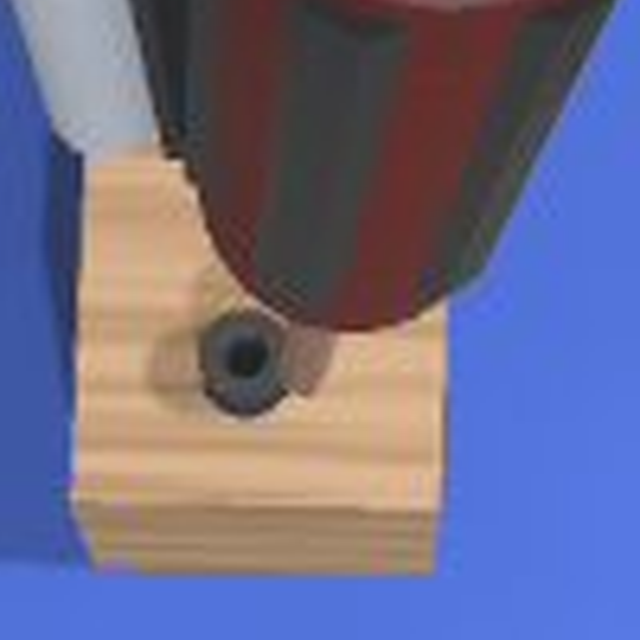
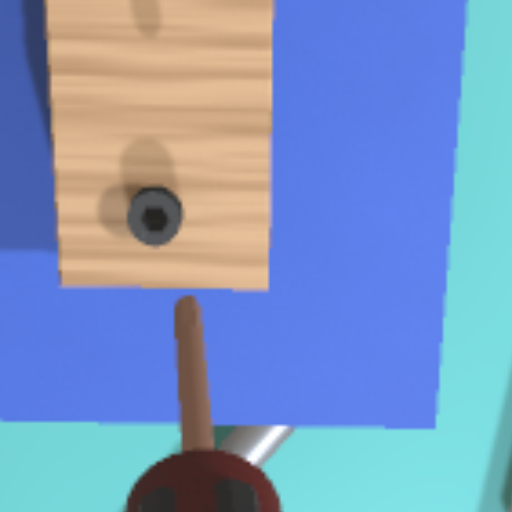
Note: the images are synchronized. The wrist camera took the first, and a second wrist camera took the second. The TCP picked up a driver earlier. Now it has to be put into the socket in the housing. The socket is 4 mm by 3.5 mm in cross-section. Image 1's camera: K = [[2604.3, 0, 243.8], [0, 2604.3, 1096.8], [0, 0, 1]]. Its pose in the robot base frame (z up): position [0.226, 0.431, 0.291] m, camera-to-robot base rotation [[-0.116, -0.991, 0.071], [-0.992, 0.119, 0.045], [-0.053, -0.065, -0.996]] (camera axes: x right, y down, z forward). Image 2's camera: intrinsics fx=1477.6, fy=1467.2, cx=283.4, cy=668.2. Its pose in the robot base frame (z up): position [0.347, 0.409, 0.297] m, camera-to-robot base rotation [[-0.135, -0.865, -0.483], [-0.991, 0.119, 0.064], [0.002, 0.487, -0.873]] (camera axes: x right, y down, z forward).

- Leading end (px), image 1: (301, 374)
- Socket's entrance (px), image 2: (153, 219)
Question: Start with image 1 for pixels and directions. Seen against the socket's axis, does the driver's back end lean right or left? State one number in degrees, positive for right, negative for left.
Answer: 3
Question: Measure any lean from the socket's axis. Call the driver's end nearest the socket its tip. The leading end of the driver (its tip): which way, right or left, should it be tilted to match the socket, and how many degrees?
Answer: Right, 3°
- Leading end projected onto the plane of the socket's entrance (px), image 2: (193, 274)
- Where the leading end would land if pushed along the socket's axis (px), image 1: (308, 448)
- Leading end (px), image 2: (187, 307)
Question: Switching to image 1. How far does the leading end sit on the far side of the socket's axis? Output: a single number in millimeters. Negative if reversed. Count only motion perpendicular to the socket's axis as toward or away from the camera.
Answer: -8.6
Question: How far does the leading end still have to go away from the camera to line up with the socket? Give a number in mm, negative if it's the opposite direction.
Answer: 8.6
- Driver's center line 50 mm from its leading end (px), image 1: (344, 201)
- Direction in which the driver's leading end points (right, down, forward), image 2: [-0.08, -0.61, 0.79]
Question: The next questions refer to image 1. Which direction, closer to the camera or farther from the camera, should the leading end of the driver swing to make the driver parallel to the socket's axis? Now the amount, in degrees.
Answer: Closer, 9°
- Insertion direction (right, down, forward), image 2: [0.00, -0.49, 0.87]
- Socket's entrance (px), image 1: (244, 354)
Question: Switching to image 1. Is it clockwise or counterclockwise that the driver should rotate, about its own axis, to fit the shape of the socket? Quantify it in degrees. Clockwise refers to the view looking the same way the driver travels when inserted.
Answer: Unclear from this view: probably between 11° clockwise and 22° counterclockwise. I'd look again from closer, or from another side.
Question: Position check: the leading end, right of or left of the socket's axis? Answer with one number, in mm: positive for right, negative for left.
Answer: 4.4
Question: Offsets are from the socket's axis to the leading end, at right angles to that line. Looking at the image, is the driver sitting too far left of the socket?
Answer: No
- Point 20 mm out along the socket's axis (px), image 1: (229, 261)
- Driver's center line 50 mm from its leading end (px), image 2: (201, 494)
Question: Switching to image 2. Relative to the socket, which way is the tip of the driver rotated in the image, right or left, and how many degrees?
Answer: Left, 5 degrees
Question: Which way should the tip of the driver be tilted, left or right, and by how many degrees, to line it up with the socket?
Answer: Right, 5 degrees
